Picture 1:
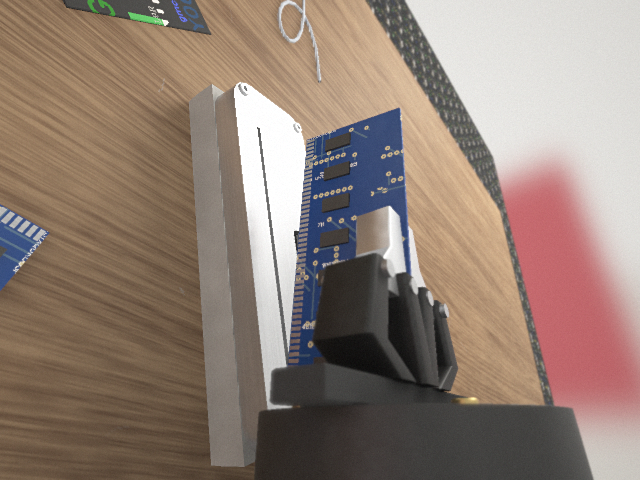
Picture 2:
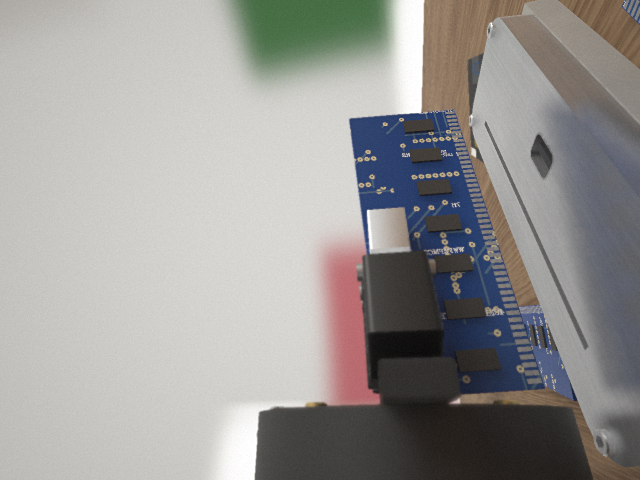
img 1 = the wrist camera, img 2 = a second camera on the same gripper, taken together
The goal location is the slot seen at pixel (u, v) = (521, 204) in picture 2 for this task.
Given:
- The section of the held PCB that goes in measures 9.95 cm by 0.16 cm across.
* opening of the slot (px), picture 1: (272, 237)
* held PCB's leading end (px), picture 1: (298, 247)
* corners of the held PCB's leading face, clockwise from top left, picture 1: (305, 144), (307, 147), (288, 386), (285, 386)
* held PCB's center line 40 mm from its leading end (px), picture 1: (406, 226)
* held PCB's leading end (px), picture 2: (490, 222)
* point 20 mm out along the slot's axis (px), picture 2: (458, 207)
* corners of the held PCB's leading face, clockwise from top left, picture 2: (456, 114), (542, 377), (539, 378), (455, 117)
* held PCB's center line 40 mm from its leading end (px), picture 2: (365, 232)
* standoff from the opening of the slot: 11.6 mm
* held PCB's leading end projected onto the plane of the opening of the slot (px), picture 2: (528, 220)
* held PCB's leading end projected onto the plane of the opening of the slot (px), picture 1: (273, 255)

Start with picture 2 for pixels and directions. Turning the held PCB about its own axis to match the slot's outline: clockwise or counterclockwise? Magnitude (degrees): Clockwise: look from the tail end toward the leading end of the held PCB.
counterclockwise, 14°

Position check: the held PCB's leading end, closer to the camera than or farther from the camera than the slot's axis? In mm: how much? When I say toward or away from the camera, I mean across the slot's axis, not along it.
closer, 4.8 mm

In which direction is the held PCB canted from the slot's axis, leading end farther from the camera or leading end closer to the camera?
farther

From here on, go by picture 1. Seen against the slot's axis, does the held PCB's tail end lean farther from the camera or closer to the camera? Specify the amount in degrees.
farther, 1°
